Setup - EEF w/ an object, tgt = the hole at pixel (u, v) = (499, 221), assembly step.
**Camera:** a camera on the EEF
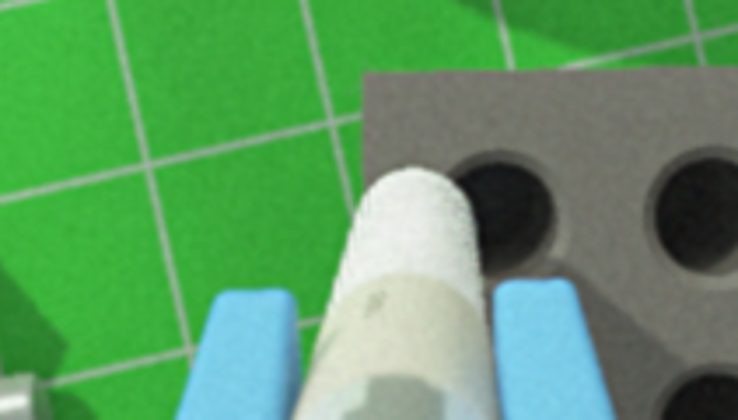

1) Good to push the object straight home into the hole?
Not yet. Swing the object's tail end 6 deg toward the top of the picture, pivoting on its tip. Shift the object 8 mm to the right. Then slide it straight in.

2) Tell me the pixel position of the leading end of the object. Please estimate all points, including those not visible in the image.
(414, 226)

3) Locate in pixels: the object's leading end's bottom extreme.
(414, 278)

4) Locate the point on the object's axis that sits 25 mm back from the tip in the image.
(410, 282)

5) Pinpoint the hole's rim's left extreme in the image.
(439, 222)

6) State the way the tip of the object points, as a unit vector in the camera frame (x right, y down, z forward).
[-0.01, -0.06, 1.00]

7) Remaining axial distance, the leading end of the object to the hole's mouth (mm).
Unclear from nearly end-on: roughly 0 to 14 mm. A side view would settle it.

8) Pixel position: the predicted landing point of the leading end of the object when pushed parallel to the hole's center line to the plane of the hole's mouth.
(416, 218)
